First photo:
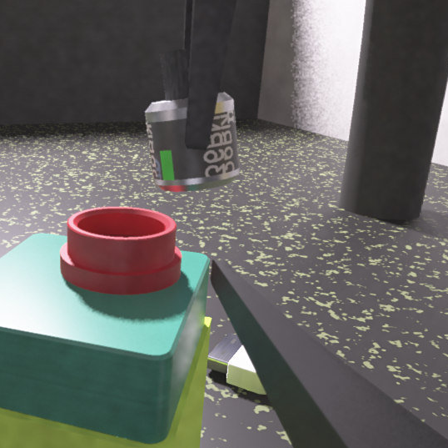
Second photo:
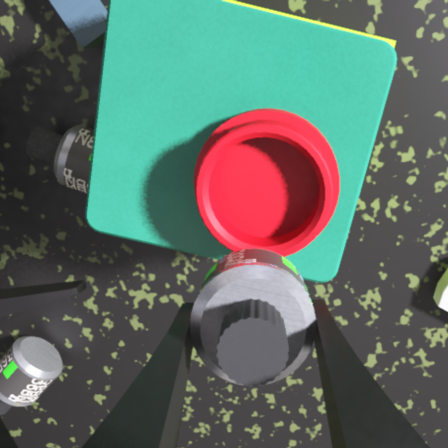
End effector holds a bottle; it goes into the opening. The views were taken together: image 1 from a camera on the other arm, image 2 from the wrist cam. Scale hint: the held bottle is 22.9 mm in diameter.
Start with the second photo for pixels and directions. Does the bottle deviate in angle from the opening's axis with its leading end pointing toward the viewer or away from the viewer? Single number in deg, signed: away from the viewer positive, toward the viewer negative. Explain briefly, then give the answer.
If it were straight, the bottle would be seen about 24° from end-on
It's seen about 14° from end-on
Its tail end leans 24 - 14 = 10° toward the viewer, so its leading end points away from the viewer
So: 10
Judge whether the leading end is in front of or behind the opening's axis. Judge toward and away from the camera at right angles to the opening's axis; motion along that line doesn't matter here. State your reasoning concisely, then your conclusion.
The second photo: leading end at [253, 298], opening at [263, 194]
The first photo: leading end at [196, 184], opening at [121, 221]
Let g be the gap along the axis, d the offset away from the second photo's camera, and s the offset to the right in the second photo
s ≈ 3.3 mm
In the second photo it looks 22.0 mm out along the axis: 0.24 g + 0.97 d - 0.05 s = 22.0
In the first photo it looks 10.7 mm out along the axis: 0.95 g - 0.08 d + 0.29 s = 10.7
Solving: g = 11.9 mm, d = 19.9 mm
So: Behind
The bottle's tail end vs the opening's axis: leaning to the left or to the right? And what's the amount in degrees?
Right, 2 degrees
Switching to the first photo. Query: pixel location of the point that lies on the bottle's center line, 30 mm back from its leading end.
[184, 70]
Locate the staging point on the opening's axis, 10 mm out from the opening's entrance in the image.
[122, 187]
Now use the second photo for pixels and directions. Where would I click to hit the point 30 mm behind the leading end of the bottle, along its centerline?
[253, 342]
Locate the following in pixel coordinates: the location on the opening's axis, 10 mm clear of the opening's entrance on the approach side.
[260, 206]
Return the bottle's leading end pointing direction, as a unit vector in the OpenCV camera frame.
[-0.04, -0.19, 0.98]
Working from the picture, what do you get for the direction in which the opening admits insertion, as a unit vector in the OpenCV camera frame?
[0.04, -0.35, 0.94]
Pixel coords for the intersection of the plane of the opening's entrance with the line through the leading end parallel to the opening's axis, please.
[258, 278]
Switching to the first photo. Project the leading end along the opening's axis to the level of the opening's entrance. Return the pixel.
[193, 226]
